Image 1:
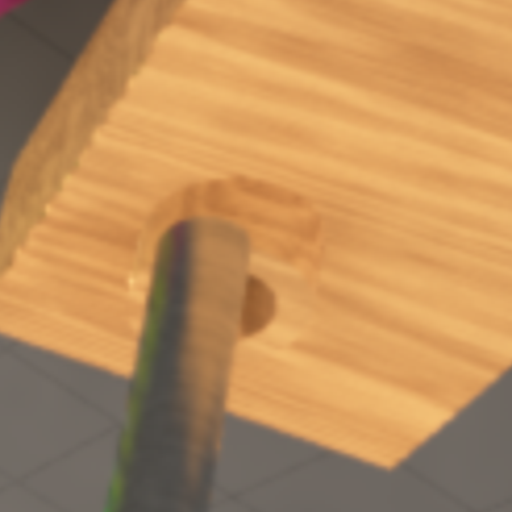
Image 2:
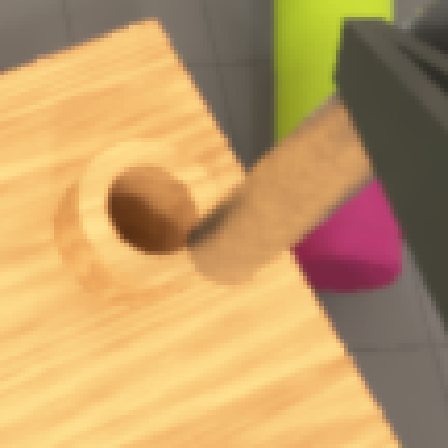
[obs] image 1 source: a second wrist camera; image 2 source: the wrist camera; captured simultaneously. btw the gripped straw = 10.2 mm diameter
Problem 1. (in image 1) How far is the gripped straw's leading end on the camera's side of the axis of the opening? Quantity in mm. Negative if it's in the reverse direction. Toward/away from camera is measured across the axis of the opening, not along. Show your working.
Image 1: tip at (203, 247), opening at (217, 306)
Image 2: tip at (223, 250), opening at (152, 210)
Let g be the gap along the axis, d the offset away from image 1's camera, and s the offset to the right in image 1
s ≈ -2.7 mm
In image 1 it looks -6.7 mm out along the axis: 0.72 g + 0.69 d + 0.01 s = -6.7
In image 2 it looks 10.2 mm across the axis (down is positive): -1.0 d + 0.04 s = 10.2
Solving: g = 0.6 mm, d = -10.3 mm
Answer: 10.3
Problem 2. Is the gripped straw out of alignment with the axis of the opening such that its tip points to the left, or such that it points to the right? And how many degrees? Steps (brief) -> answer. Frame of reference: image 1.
Tip at (203, 247)
30 mm back along its center line: (168, 444)
If it were straight, that would be at (164, 440)
The difference has a component of 4.3 px to the right
At about 9.94 px/mm, that's 4.3 / 9.94 = 0.4 mm
Its back end leans asin(0.4 / 30) = 1° that way, so its tip points to the left
Answer: Left, 1°
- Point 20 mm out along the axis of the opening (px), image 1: (193, 429)
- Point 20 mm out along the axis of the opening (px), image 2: (205, 159)
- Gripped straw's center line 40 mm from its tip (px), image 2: (347, 142)
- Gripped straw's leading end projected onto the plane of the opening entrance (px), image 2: (221, 251)
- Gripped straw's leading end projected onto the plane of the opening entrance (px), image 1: (204, 243)
